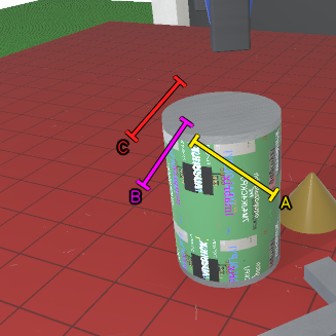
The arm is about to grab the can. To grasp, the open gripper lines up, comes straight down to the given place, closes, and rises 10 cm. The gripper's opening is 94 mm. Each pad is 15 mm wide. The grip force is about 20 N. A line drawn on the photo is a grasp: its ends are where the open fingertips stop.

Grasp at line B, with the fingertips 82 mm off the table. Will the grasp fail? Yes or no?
Yes
